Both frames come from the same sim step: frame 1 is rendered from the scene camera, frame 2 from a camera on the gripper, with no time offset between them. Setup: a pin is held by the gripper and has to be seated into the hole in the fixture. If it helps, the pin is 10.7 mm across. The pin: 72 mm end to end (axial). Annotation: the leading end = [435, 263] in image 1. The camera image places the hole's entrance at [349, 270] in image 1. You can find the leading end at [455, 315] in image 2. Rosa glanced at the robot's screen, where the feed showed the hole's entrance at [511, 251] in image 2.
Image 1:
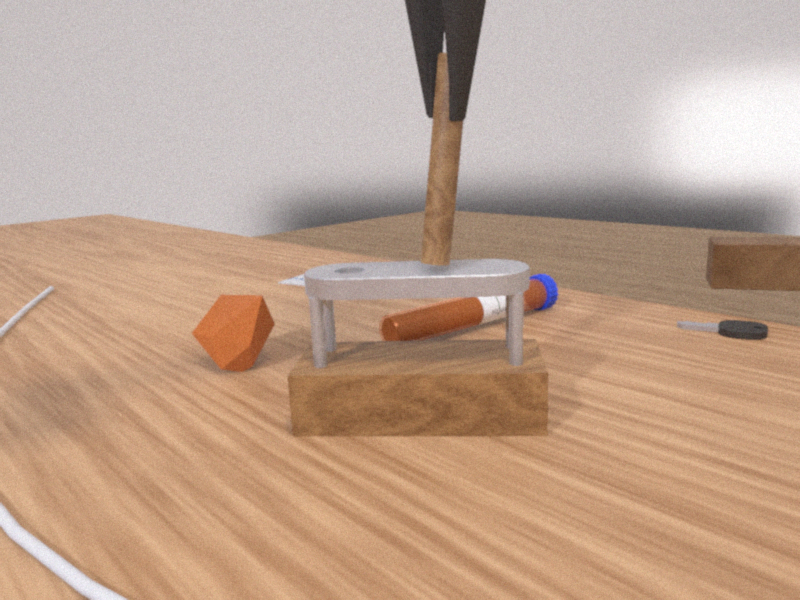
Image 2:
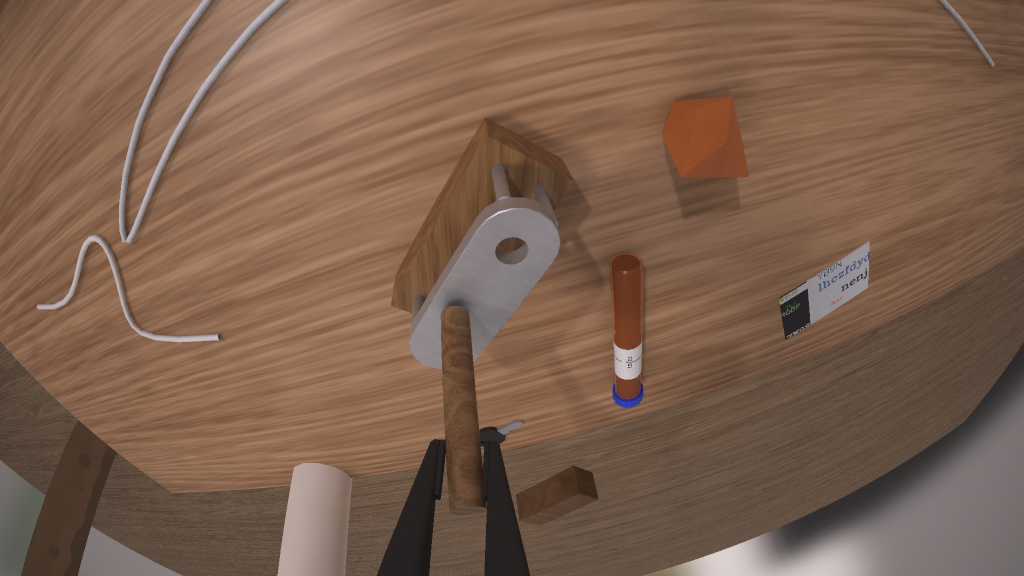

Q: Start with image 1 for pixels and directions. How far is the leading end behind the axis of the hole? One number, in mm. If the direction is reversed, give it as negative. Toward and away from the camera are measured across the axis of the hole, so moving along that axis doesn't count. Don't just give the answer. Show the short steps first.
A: Image 1: leading end at [435, 263], hole at [349, 270]
Image 2: leading end at [455, 315], hole at [511, 251]
Let g be the gap along the axis, d the offset away from image 1's camera, and s the offset to the right in image 1
s ≈ 31.7 mm
In image 1 it looks 0.6 mm out along the axis: 0.98 g + 0.19 d - 0.01 s = 0.6
In image 2 it looks -24.8 mm across the axis (right is positive): 0.83 d - 0.56 s = -24.8
Solving: g = 2.6 mm, d = -8.5 mm
Answer: -8.5
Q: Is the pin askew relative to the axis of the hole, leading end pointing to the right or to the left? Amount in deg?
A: Left, 7°
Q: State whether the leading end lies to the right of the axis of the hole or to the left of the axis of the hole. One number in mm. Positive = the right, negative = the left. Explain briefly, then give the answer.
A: Leading end at [435, 263], hole at [349, 270]
Gap along the axis ≈ 2.7 mm
Pushed straight in, it lands at [435, 270]
Its miss has a component of 85.9 px to the right
Scale that way ≈ 2.71 px/mm
Offset = 85.9 / 2.71 = 31.7 mm
Answer: 31.7
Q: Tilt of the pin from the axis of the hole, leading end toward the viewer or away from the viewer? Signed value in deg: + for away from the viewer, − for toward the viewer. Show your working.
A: If it were straight, the pin would be seen about 79° from end-on
It's seen about 84° from end-on
Its tail end leans 84 - 79 = 5° away from the viewer, so its leading end points toward the viewer
Answer: -5
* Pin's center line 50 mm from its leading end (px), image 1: [448, 121]
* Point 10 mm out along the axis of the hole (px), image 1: [347, 243]
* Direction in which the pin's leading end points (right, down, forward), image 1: [-0.08, 0.98, 0.17]
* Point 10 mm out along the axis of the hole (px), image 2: [515, 268]
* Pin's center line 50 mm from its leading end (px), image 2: [462, 442]
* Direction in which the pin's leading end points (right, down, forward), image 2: [-0.12, -0.74, 0.66]
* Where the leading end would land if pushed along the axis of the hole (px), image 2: [455, 310]
